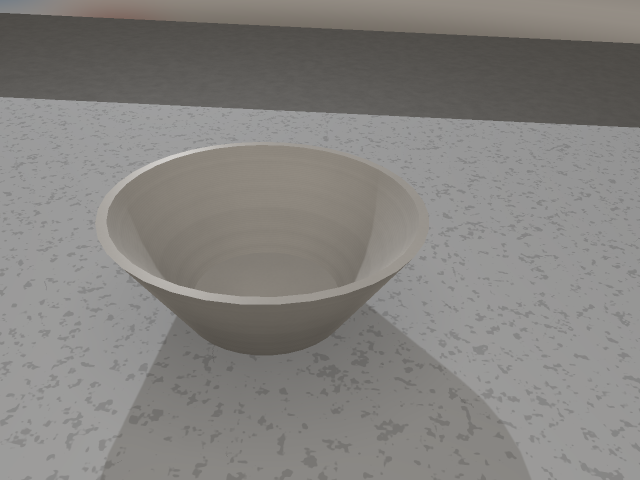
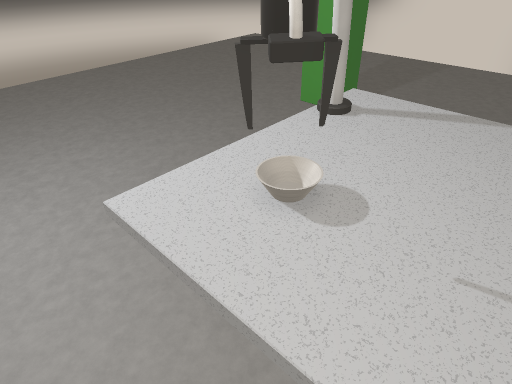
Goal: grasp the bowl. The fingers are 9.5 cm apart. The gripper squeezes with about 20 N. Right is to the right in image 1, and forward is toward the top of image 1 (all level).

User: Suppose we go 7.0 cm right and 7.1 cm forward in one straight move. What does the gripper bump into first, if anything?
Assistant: Nothing
